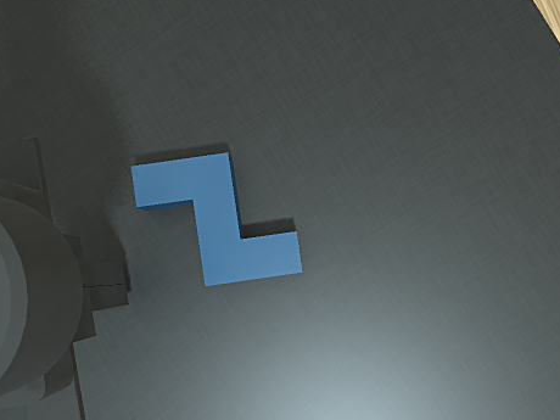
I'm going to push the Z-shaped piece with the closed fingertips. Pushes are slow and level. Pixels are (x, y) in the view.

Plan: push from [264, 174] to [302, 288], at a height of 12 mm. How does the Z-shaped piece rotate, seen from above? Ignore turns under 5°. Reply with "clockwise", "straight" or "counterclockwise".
clockwise
